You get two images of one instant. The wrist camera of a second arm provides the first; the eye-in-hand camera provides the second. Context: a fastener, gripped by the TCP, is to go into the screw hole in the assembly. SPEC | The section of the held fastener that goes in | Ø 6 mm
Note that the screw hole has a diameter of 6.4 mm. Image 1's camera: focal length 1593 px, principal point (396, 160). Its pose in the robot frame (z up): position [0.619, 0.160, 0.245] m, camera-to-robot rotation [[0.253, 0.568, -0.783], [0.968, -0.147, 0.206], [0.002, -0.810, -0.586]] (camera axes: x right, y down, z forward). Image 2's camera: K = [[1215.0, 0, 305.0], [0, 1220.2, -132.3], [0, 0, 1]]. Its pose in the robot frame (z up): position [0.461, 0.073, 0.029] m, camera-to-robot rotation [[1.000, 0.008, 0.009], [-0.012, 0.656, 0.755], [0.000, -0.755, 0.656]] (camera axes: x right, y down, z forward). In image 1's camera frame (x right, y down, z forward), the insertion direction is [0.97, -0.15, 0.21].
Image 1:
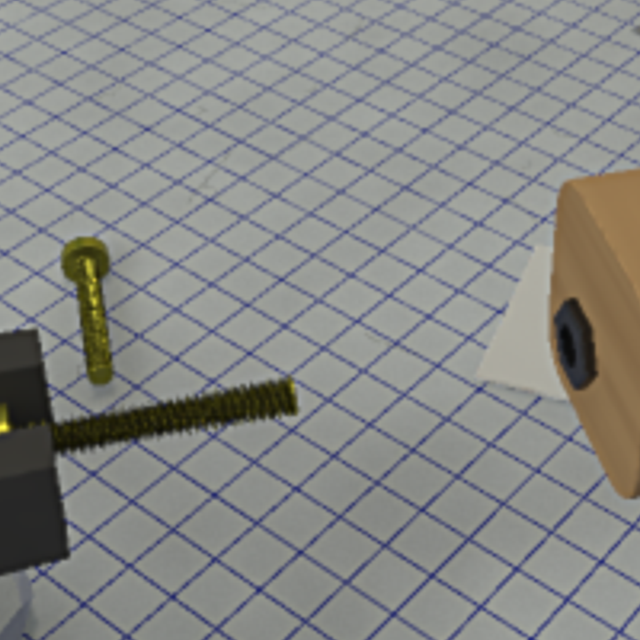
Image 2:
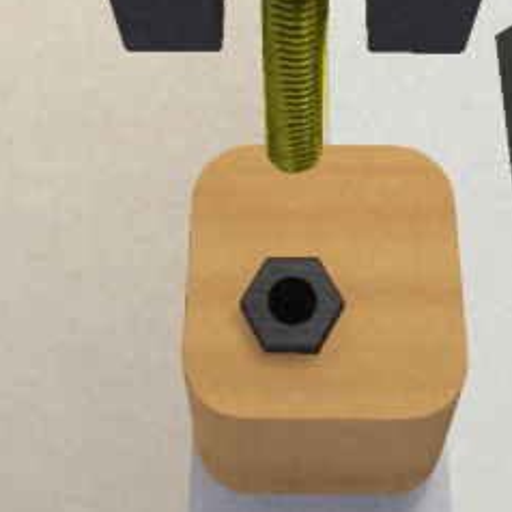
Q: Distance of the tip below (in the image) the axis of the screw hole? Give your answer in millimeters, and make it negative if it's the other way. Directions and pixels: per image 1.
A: 0.0
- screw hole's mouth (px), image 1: (568, 345)
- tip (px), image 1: (294, 395)
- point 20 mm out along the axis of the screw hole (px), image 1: (433, 370)
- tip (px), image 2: (294, 149)
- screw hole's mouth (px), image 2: (292, 300)
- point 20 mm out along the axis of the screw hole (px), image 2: (293, 233)
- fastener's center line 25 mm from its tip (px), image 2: (295, 11)
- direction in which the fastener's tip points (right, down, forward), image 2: [-0.01, 0.65, 0.76]
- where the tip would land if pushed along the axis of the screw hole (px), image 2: (292, 300)
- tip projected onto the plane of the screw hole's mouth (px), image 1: (568, 345)
